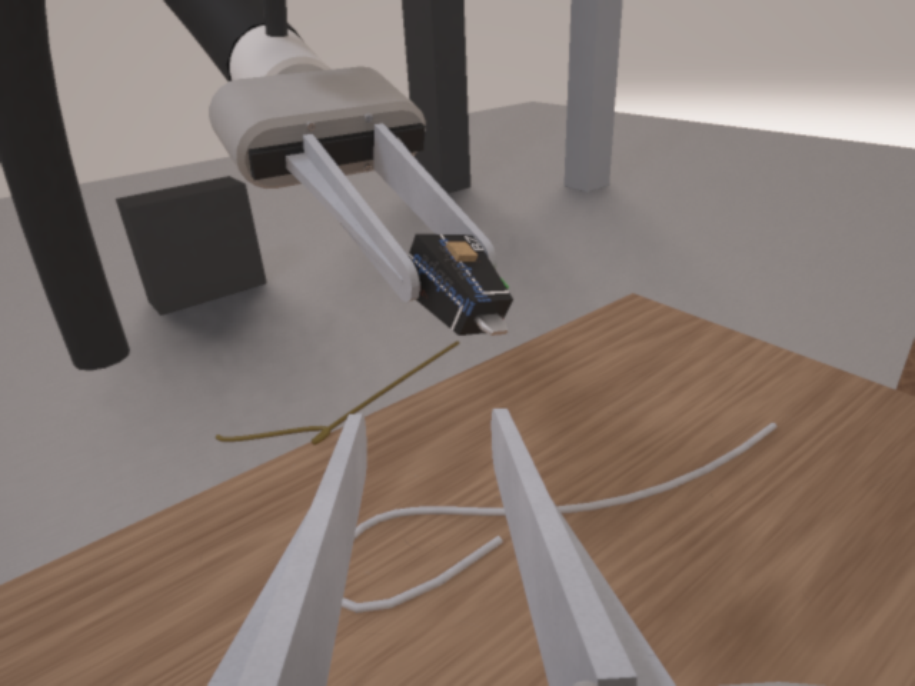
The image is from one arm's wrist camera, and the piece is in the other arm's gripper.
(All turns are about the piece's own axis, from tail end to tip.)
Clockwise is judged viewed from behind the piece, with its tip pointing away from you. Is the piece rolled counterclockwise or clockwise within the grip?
counterclockwise
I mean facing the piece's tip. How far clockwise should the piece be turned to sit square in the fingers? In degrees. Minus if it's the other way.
-15.7
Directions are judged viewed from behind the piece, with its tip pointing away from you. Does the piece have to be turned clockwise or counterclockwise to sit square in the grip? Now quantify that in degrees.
15.7° clockwise
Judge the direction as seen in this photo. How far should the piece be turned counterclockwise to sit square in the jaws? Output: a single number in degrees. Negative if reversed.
15.7
